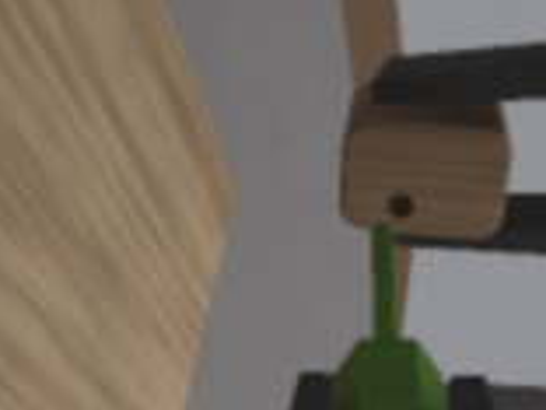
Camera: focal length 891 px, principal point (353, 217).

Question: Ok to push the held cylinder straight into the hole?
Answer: Not yet. Tilt the held cylinder's rear end 4° to the left and 3° toward the viewer, pivoting on its leading end. Shift the held cylinder 3 mm to the right and 2 mm toward the viewer. Then slide it straight in.
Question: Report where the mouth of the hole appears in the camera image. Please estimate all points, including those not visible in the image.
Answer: (400, 206)
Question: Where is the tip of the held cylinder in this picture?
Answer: (382, 231)
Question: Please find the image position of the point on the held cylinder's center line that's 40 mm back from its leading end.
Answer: (387, 368)
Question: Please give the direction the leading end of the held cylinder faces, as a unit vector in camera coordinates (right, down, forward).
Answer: [0.01, -0.53, 0.85]
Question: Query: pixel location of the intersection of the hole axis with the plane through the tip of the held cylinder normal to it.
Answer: (399, 223)
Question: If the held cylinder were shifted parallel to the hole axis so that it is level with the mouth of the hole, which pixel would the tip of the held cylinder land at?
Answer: (383, 214)
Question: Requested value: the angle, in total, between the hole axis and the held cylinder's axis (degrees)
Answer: 5°
